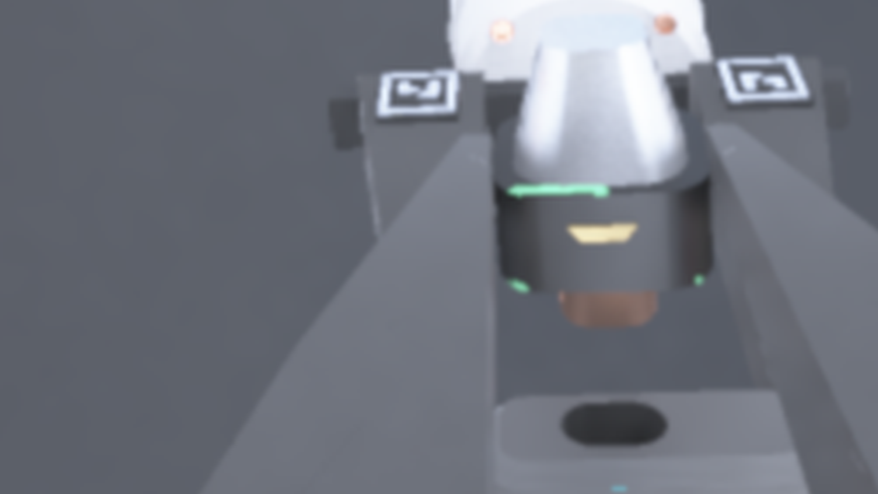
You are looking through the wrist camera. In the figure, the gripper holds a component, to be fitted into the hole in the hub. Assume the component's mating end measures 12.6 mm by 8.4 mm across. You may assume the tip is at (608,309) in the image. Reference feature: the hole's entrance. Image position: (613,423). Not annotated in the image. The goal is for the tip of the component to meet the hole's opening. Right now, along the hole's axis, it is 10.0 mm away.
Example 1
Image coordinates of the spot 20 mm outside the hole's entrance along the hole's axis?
(609,280)
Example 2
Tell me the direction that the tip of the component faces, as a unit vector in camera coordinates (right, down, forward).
[0.09, 0.96, 0.27]
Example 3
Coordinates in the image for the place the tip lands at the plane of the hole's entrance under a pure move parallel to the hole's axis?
(610,376)
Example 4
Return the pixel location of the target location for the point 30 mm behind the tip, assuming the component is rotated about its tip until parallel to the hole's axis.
(601,96)
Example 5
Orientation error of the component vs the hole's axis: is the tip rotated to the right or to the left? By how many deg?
Right, 1°
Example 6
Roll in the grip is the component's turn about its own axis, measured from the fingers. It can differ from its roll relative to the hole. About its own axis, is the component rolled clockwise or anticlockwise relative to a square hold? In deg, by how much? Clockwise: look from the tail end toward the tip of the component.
Clockwise, 4°
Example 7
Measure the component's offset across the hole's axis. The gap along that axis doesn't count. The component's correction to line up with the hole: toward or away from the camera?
Toward
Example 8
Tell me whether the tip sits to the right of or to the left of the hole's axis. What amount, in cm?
0.0 cm
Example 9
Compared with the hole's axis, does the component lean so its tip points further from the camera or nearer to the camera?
Further
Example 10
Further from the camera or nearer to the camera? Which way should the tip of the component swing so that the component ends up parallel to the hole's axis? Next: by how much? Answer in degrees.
Nearer, 3°
